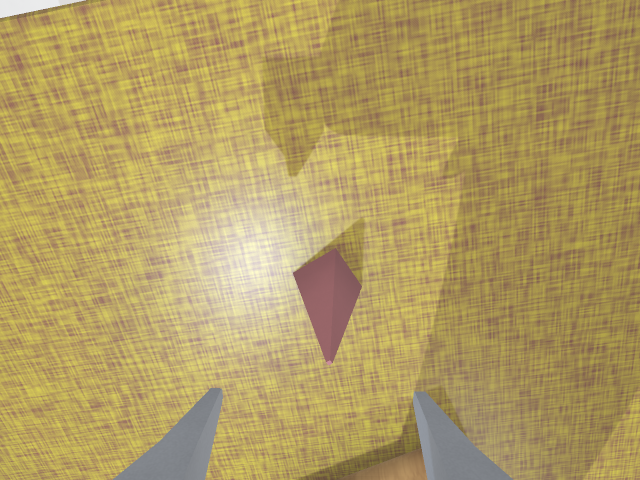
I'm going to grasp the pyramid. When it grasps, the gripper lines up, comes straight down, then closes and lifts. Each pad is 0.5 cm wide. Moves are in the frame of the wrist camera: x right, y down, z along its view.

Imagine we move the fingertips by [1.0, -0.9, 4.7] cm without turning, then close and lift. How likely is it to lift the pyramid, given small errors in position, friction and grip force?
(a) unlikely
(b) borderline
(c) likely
b
